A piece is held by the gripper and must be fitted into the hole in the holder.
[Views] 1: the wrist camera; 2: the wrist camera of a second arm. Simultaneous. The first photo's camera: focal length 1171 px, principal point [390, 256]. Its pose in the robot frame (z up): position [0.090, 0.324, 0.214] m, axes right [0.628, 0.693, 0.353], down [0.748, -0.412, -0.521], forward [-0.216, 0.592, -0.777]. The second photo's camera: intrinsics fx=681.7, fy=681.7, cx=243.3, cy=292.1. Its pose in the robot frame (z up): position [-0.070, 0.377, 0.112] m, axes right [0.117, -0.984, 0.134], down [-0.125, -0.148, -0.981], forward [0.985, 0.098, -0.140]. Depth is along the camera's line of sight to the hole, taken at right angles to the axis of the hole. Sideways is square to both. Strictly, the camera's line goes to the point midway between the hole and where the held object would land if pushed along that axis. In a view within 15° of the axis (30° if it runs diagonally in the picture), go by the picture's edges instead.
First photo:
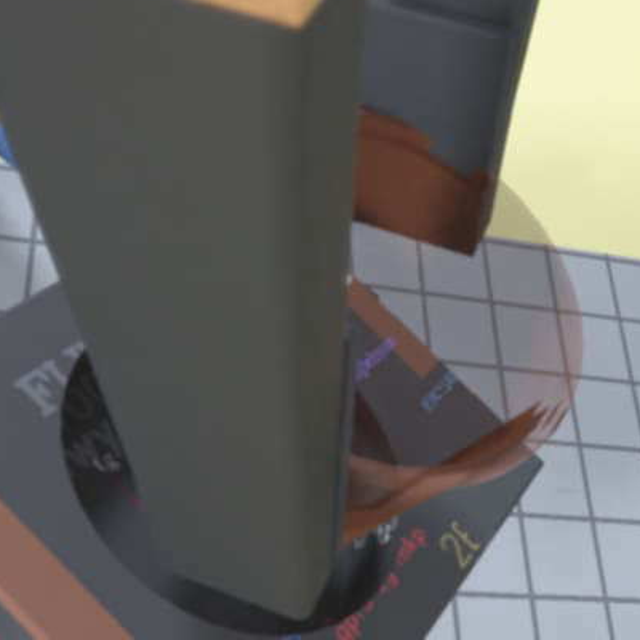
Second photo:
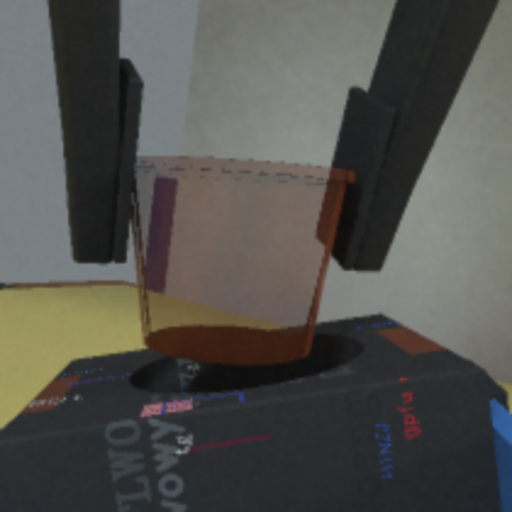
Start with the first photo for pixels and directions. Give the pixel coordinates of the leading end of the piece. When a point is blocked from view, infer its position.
[277, 429]
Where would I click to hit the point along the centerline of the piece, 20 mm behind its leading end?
[335, 351]
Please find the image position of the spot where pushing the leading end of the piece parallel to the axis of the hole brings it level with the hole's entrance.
[263, 443]
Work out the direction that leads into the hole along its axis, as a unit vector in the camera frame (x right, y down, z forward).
[-0.53, 0.61, 0.58]
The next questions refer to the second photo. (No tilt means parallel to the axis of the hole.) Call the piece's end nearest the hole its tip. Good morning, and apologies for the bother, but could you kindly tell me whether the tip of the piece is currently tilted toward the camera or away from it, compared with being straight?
Away
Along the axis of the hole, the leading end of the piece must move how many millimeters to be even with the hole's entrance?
3.6 mm
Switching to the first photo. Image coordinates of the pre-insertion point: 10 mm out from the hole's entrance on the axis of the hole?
[282, 411]
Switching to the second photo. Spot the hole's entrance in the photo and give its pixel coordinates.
[246, 359]
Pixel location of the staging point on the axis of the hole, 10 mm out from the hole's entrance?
[239, 311]
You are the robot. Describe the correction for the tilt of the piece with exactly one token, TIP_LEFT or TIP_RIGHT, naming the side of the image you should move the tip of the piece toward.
TIP_RIGHT
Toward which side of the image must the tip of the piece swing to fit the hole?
Right
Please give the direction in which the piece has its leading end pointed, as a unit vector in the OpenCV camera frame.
[-0.06, 0.99, 0.13]
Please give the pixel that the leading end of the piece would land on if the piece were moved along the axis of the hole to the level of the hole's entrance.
[229, 361]
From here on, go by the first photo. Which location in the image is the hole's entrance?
[244, 453]
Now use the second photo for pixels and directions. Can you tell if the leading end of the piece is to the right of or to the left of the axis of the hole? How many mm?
left, 3.5 mm
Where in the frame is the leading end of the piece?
[226, 344]
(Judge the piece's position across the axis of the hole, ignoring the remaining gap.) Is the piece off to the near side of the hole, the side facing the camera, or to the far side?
far
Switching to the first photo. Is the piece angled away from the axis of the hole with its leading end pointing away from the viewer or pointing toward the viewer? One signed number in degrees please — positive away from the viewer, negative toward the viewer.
11.4
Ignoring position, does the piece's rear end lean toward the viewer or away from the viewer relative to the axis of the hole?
toward
